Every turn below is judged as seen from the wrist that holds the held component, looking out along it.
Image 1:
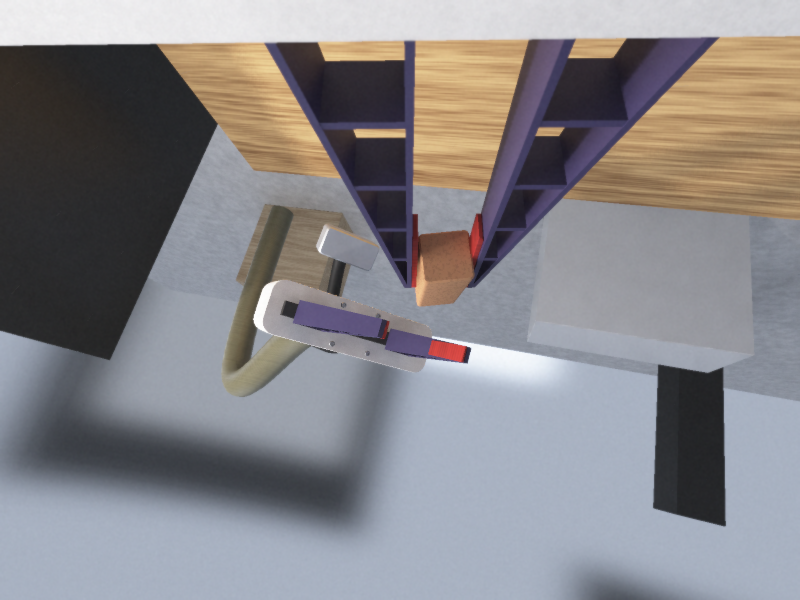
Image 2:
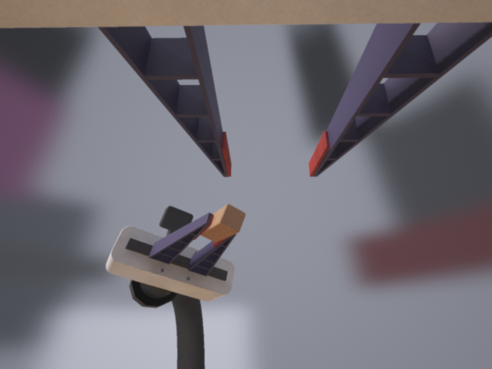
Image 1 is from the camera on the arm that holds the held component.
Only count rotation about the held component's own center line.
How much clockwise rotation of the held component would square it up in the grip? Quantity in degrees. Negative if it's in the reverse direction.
6

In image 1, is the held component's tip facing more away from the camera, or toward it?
Away
